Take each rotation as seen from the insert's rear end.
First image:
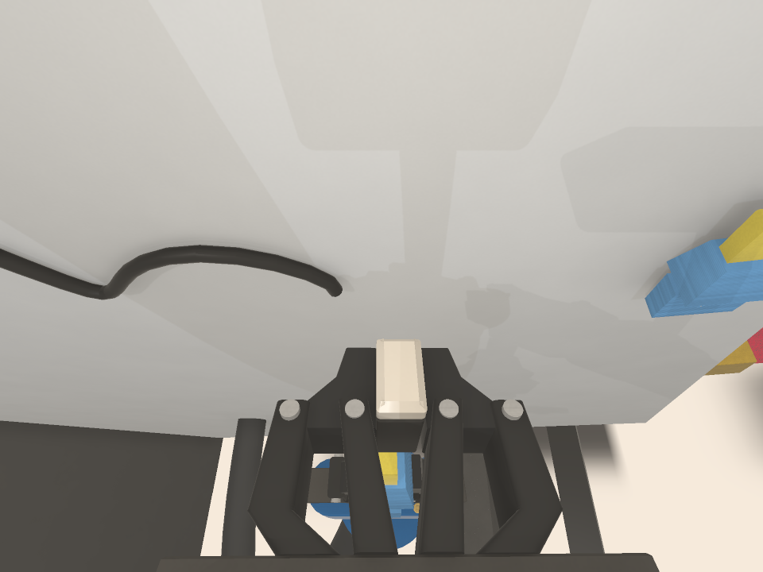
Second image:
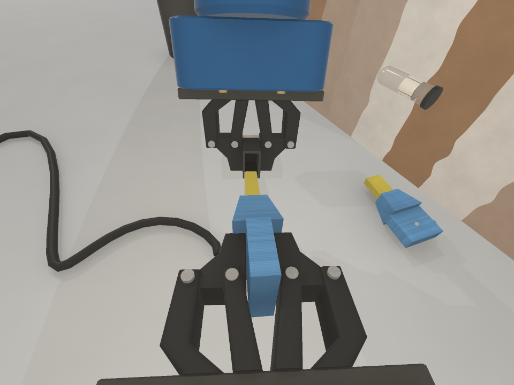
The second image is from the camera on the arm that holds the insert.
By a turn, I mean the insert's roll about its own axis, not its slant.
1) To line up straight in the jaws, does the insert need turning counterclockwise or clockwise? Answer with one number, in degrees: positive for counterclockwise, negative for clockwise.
0
